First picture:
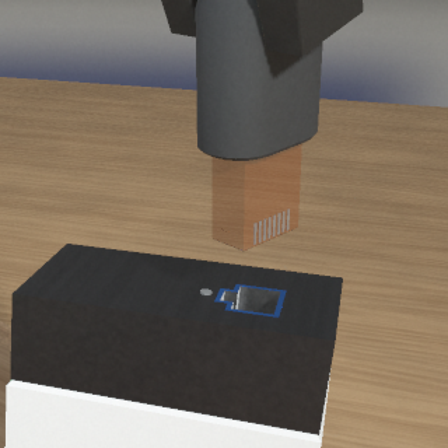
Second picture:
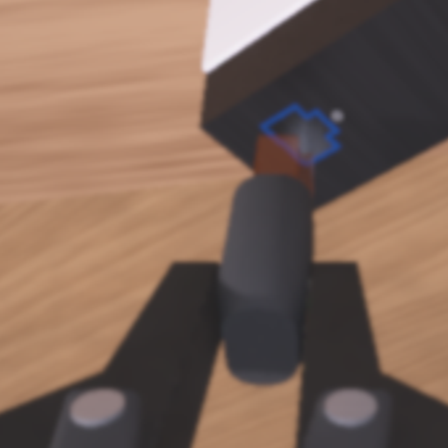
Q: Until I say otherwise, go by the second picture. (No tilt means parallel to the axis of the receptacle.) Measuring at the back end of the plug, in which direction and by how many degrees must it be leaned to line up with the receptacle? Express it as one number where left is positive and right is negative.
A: -3°
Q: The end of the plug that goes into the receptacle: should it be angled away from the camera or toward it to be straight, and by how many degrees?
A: Toward the camera, 10°
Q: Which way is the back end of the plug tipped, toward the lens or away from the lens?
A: Toward the lens
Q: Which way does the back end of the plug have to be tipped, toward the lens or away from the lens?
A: Away from the lens
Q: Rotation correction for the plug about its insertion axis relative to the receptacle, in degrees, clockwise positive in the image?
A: -37
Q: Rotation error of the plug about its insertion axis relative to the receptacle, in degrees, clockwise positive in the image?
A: +37
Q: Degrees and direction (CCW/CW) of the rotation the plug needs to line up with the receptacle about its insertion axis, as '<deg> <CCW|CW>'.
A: 37 CCW
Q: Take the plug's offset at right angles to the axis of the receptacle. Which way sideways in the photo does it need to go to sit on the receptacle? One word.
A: right
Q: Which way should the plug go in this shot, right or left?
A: It should go right.
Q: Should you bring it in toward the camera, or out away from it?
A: Out away from it
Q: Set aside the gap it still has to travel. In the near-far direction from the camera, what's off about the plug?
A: It's too near the camera.
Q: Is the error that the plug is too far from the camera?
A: No
